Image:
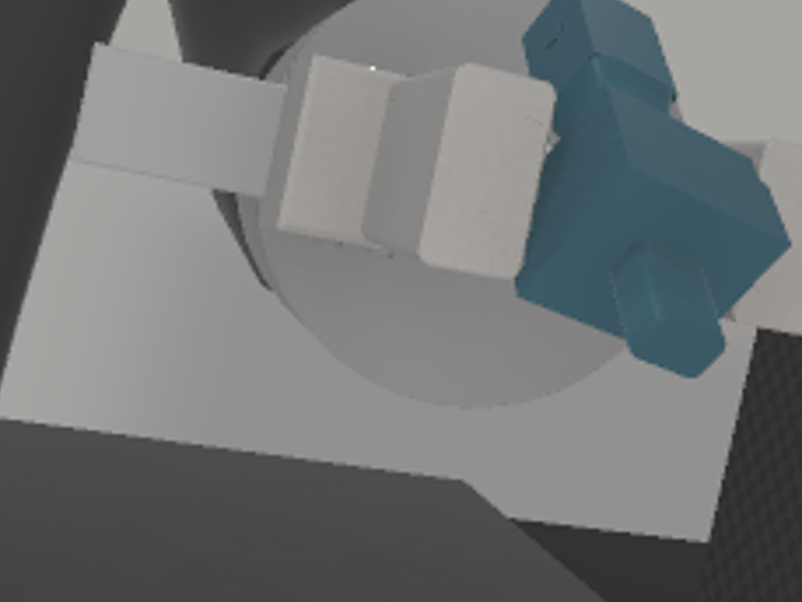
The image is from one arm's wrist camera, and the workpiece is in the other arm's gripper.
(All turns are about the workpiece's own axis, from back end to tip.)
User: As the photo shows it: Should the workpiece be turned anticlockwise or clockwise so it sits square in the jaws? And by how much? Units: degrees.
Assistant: anticlockwise, 15.7°

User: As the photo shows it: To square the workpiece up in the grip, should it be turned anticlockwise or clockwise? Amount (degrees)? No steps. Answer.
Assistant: anticlockwise, 15.7°

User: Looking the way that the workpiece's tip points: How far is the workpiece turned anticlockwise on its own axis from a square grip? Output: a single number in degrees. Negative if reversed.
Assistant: +15.7

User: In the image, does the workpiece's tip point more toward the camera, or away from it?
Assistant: toward

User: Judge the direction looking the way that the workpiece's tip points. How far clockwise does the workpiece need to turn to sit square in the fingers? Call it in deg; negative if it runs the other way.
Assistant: +15.7
